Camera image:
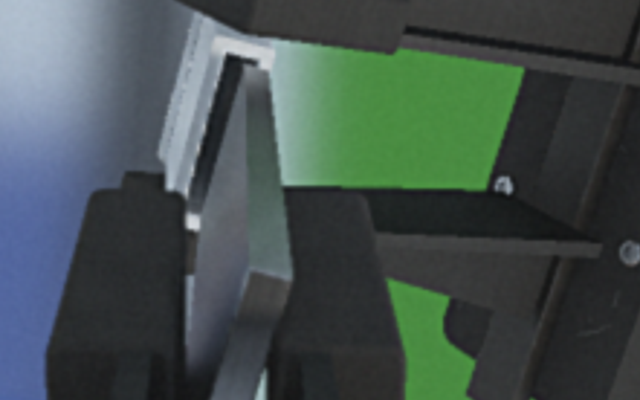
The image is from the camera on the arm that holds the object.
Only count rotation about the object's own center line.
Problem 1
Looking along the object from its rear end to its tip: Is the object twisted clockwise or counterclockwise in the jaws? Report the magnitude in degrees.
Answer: clockwise, 15.1 degrees
